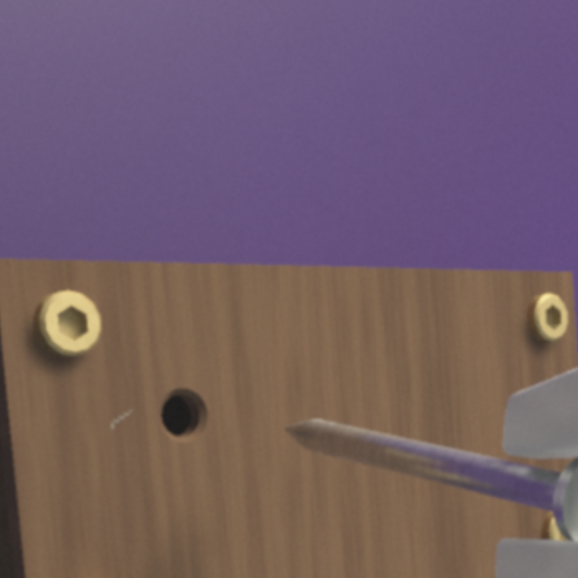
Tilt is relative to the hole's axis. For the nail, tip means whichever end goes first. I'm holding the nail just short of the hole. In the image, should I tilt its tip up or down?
Down
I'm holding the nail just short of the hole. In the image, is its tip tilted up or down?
Up
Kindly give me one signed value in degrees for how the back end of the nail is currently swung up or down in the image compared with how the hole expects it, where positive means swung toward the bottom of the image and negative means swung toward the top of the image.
+9°
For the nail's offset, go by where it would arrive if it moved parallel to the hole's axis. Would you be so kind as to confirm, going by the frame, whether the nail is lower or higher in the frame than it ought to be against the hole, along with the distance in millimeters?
Lower, 1.7 mm
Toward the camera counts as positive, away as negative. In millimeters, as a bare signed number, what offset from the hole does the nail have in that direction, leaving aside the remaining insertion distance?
-5.4
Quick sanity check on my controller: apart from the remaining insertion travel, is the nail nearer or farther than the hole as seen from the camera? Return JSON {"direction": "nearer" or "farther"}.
{"direction": "farther"}
